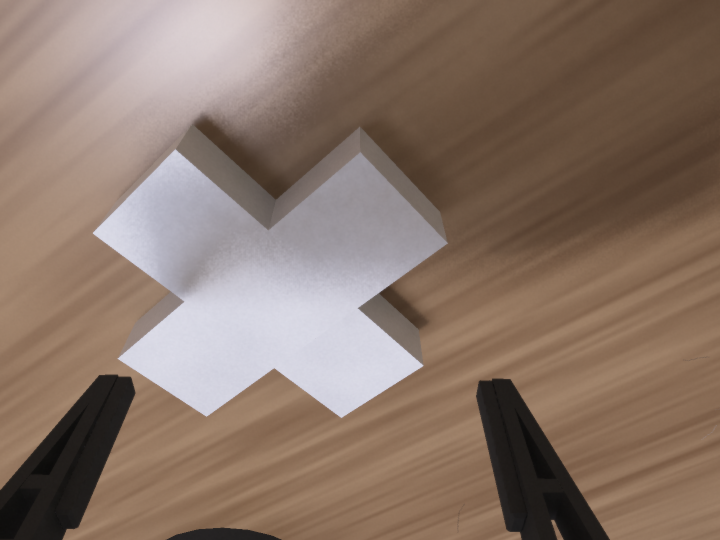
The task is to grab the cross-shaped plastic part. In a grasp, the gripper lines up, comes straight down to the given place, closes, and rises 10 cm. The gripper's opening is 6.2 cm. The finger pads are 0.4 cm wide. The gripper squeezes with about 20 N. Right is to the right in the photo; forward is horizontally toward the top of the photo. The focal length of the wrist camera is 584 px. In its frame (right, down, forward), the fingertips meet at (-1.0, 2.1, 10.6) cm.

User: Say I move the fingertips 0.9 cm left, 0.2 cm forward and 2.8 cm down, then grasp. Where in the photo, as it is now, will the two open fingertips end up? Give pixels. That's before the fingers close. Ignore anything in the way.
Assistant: (131, 287) and (415, 290)

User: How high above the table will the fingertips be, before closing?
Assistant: 0.9 cm

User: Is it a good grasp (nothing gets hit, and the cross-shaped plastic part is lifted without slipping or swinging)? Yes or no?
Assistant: Yes

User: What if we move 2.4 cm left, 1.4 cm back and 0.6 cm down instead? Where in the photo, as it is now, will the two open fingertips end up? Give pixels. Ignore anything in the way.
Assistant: (40, 413) and (346, 416)
